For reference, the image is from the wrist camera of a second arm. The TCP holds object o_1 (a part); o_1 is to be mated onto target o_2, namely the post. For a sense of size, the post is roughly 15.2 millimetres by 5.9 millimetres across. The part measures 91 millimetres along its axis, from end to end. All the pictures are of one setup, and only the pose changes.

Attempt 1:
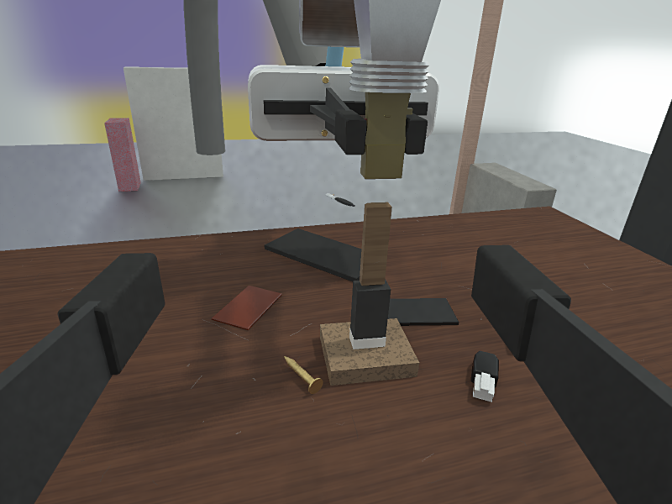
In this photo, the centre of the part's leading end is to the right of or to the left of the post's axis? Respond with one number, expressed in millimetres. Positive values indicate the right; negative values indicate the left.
0.0
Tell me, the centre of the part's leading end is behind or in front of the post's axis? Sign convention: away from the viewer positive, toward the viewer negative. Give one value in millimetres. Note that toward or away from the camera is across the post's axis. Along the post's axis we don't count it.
0.0
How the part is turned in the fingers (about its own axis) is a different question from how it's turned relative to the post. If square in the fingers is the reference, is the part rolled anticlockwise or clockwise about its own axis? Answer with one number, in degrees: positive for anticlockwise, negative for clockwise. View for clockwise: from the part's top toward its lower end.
0
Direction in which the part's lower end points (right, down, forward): [-0.03, 0.89, 0.45]

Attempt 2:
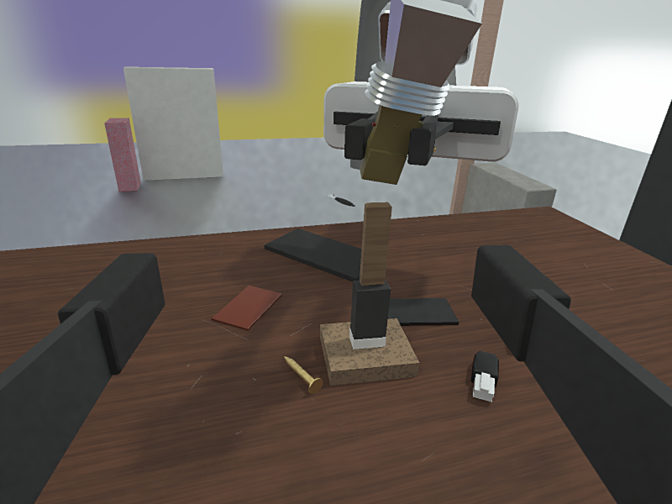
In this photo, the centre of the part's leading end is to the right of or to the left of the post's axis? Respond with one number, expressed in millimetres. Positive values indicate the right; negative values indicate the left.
-1.5
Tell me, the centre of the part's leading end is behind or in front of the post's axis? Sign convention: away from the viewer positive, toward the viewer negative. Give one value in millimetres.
6.5
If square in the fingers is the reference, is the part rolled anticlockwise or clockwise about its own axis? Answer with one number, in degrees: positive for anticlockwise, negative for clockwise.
21
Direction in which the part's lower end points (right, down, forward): [-0.22, 0.73, 0.65]

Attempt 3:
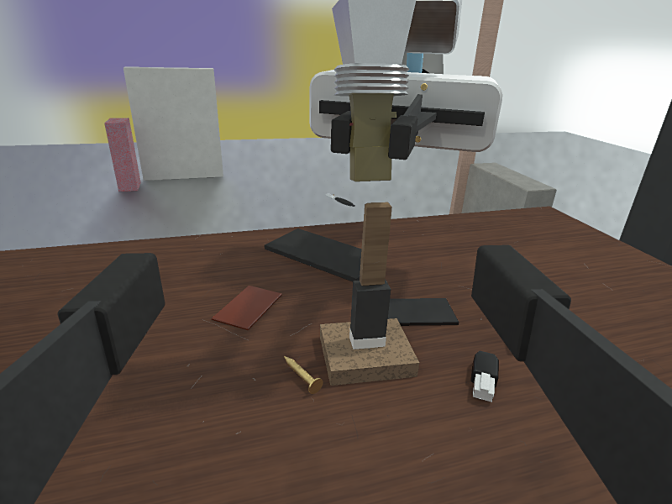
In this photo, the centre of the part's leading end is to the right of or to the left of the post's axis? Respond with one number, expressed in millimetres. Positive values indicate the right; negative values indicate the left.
-5.8
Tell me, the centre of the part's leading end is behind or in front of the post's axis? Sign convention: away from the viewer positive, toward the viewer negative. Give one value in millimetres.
0.4
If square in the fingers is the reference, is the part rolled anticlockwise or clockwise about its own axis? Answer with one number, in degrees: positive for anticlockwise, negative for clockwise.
29
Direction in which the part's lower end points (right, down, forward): [0.01, 0.96, 0.29]

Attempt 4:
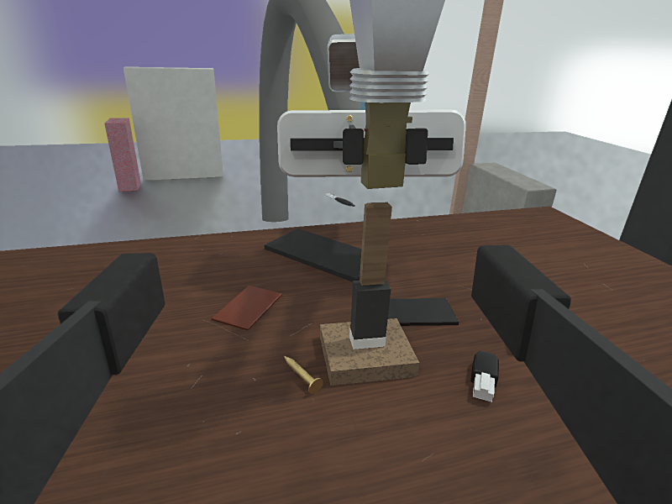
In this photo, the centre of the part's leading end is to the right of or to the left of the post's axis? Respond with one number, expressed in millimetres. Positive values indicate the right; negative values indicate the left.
0.9
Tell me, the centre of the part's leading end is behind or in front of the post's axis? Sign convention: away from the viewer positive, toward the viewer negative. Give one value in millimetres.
-3.1
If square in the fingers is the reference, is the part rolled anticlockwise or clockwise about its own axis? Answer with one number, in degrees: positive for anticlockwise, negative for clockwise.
16
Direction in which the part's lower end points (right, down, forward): [-0.02, 0.89, 0.45]

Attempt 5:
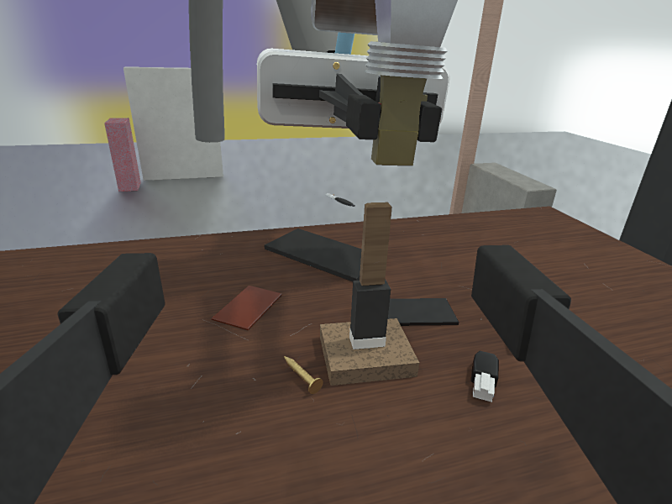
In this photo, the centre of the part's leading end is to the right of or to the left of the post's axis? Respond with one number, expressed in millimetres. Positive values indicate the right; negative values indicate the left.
5.5
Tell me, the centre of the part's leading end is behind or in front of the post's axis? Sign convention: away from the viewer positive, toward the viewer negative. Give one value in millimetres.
2.0
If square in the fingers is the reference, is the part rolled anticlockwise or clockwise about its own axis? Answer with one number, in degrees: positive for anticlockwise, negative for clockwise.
0
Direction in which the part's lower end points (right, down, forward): [-0.08, 0.89, 0.46]
